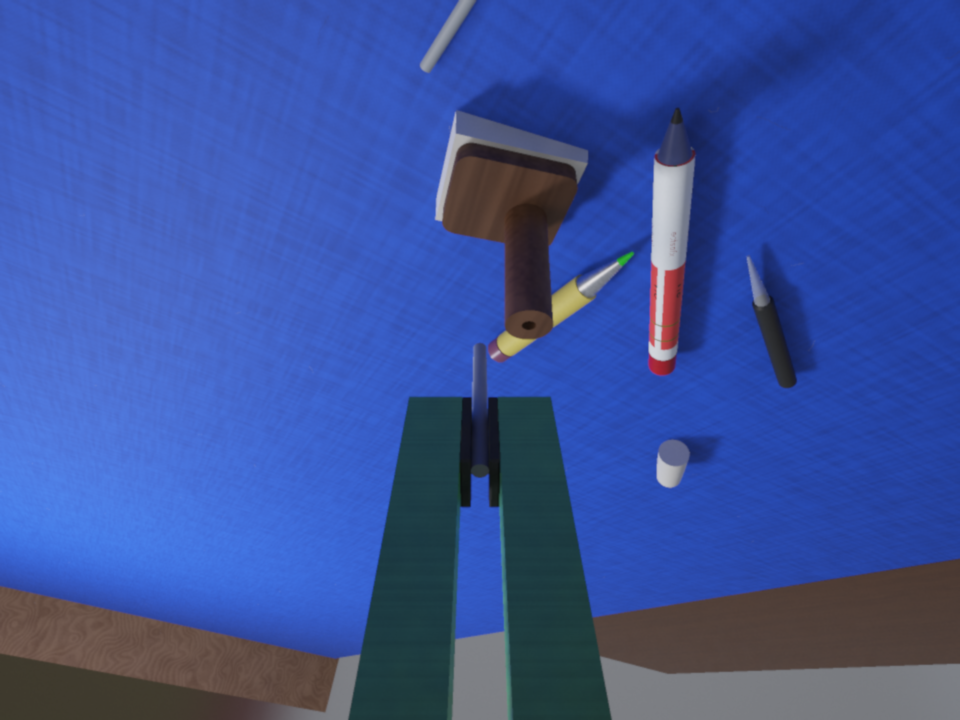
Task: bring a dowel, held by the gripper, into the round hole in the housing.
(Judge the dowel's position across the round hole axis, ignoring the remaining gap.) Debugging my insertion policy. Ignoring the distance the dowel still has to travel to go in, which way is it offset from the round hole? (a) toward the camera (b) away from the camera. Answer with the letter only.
a

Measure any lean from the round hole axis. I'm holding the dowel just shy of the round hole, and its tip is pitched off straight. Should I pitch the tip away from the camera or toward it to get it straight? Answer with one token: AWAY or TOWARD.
TOWARD

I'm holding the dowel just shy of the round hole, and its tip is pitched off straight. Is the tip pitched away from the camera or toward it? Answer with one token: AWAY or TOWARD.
AWAY

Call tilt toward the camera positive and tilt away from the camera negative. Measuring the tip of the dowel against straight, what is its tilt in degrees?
-25°

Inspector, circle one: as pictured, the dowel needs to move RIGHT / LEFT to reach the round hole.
Right

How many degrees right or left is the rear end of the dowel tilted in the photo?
2° right.

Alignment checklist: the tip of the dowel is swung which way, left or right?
left

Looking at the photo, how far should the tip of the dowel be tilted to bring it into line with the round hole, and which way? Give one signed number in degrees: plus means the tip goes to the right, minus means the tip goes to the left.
2°
